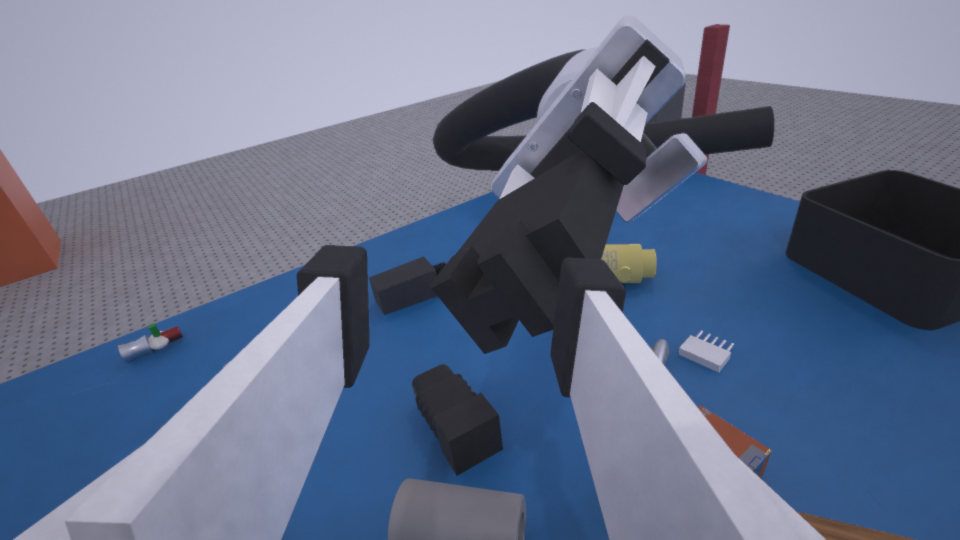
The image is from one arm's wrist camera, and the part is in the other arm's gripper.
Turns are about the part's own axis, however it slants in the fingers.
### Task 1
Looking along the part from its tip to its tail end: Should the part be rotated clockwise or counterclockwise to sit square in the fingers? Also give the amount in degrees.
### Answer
Counterclockwise, 16.5°

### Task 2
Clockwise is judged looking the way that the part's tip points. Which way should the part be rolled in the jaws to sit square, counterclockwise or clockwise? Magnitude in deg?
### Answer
Clockwise, 16.5°
